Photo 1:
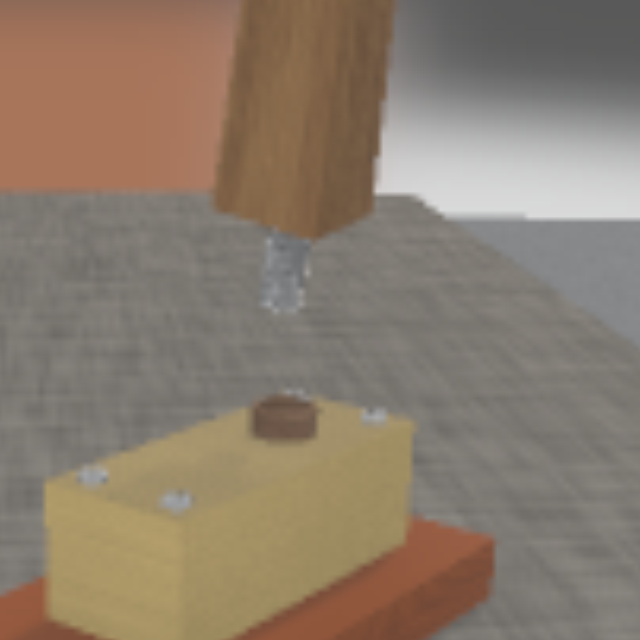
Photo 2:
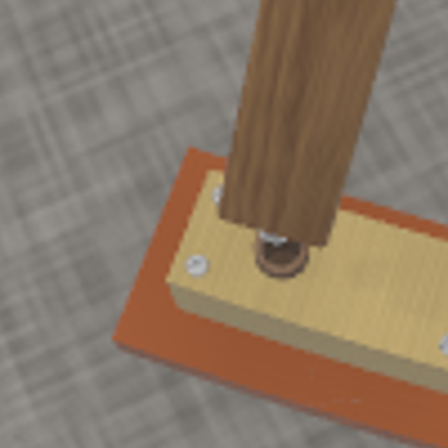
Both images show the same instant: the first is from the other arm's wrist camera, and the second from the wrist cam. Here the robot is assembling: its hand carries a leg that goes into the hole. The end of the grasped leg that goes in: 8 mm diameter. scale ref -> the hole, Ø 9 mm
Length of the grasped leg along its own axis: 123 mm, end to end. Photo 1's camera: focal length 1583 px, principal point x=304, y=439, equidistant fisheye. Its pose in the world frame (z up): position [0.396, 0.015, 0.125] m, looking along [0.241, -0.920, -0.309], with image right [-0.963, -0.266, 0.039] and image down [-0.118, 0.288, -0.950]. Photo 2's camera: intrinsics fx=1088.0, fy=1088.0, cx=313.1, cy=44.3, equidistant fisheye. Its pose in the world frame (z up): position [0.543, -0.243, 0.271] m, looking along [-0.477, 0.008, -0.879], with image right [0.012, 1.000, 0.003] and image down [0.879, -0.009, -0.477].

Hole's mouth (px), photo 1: x=284, y=405
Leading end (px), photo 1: x=280, y=302
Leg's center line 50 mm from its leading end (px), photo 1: x=315, y=31
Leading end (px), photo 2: x=274, y=226
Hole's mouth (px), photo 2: x=281, y=246
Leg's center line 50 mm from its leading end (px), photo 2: x=307, y=93
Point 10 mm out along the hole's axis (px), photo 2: x=280, y=232
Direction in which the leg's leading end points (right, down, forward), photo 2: [-0.14, 0.58, 0.80]
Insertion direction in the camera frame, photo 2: [0.00, 0.48, 0.88]
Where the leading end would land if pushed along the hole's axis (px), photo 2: x=277, y=254
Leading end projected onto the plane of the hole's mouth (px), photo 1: x=276, y=402
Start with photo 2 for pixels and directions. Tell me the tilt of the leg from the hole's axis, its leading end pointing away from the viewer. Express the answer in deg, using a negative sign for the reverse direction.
-7
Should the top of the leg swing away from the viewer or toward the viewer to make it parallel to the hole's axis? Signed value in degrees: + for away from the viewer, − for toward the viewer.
-7
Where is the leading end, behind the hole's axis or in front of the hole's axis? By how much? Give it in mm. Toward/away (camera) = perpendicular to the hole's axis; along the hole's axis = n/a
In front, 2 mm
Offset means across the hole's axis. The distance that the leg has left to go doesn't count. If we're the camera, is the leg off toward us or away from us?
toward us
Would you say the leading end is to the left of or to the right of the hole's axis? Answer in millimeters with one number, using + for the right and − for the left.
-1
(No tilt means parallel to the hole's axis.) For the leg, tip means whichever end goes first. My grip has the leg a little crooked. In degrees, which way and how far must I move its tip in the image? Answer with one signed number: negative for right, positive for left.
-8°
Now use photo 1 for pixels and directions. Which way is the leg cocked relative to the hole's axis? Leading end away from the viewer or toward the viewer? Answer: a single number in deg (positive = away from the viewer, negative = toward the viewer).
10
